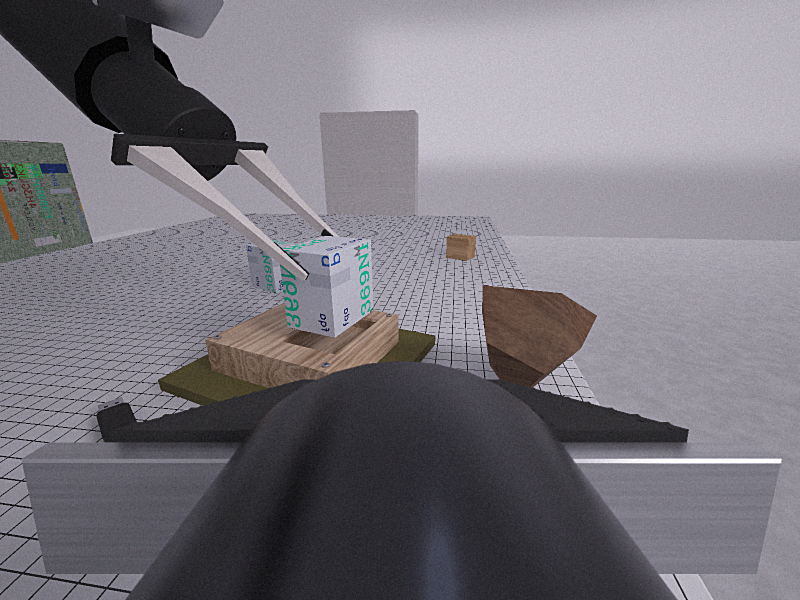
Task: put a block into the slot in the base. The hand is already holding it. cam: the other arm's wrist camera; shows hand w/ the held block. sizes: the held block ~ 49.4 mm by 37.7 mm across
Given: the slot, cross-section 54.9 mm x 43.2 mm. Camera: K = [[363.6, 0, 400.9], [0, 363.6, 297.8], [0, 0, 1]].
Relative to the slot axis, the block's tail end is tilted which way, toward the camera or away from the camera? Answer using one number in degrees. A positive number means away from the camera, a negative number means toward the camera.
0
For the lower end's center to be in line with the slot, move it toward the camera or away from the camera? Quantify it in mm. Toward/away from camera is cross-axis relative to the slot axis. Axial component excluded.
away, 1.5 mm
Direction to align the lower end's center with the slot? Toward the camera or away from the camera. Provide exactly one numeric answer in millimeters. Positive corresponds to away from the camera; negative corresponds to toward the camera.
1.5
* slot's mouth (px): [331, 329]
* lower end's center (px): [332, 318]
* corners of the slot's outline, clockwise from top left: [280, 339], [328, 311], [376, 320], [334, 352]
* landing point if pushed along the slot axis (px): [333, 330]
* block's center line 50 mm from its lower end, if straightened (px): [327, 248]
